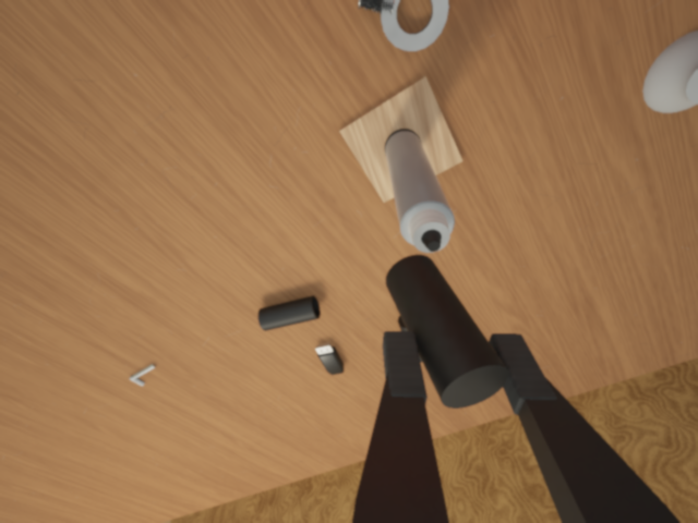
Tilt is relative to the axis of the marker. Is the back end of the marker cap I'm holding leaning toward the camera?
No.
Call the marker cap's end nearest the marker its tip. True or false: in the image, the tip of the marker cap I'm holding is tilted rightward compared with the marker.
False
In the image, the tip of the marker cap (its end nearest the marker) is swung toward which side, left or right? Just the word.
left
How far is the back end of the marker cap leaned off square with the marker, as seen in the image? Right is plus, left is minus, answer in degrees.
13°
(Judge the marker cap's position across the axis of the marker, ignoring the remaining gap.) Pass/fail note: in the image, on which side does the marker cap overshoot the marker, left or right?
Left
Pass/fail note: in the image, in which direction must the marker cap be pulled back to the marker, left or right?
Right
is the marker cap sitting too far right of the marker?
no
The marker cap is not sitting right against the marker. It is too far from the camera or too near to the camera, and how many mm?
Too far from the camera, by 7.0 mm.
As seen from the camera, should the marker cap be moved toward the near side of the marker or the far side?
near
